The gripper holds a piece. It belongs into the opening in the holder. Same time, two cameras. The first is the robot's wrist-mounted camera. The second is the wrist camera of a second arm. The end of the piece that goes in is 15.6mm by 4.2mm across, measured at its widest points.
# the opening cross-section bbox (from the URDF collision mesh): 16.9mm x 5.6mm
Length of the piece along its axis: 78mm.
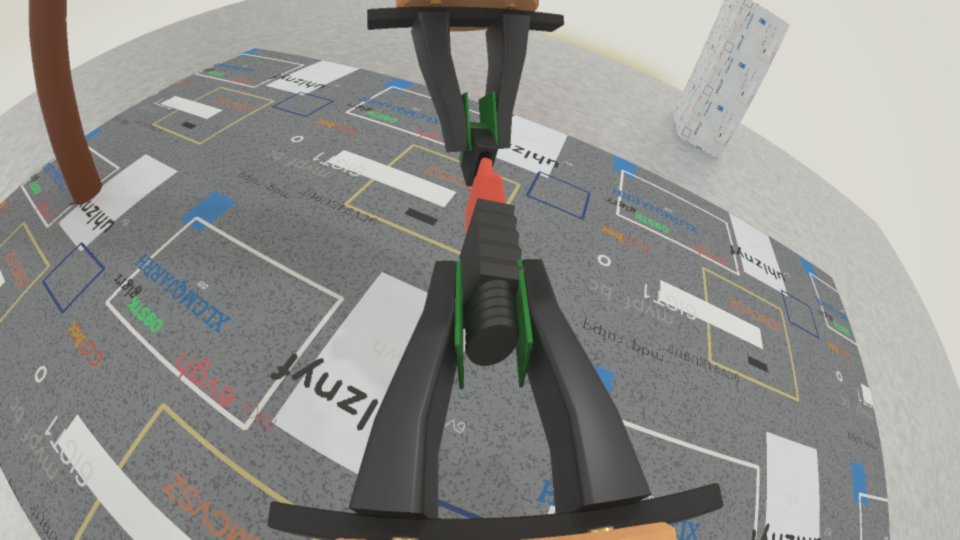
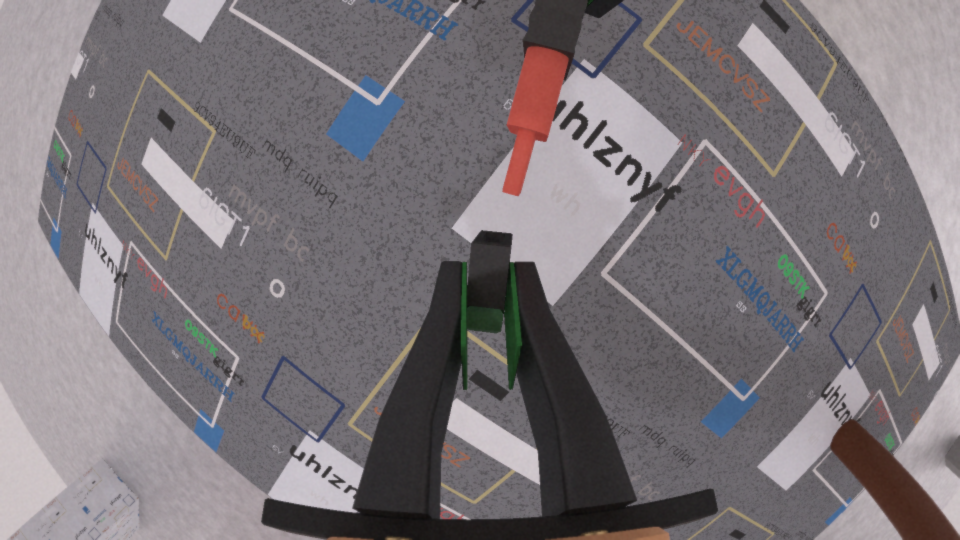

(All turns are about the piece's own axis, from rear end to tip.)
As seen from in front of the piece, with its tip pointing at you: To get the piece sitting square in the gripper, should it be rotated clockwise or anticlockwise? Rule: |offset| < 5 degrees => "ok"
clockwise
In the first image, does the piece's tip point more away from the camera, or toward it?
away
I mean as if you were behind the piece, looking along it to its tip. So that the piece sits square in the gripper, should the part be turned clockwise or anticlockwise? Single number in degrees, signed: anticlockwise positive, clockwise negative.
+14
